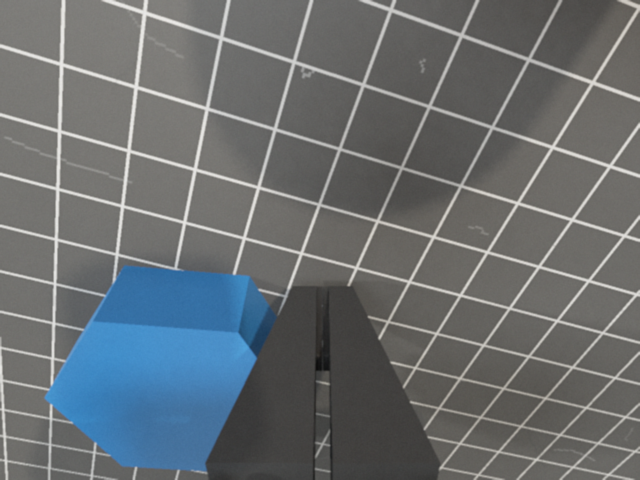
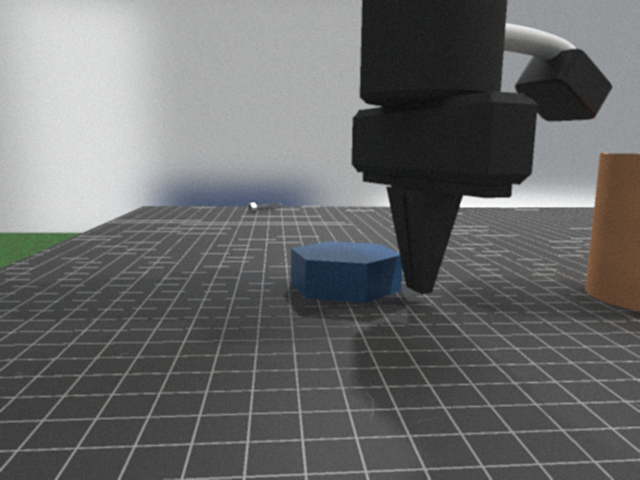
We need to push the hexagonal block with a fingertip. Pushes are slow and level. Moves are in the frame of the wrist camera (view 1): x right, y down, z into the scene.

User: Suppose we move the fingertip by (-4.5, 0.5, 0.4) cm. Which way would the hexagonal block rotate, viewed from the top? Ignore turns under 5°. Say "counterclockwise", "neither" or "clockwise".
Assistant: counterclockwise

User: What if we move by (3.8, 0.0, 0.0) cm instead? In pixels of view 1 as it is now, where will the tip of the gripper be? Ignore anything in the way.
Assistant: (460, 293)

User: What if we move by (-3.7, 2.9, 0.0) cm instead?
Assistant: (188, 400)
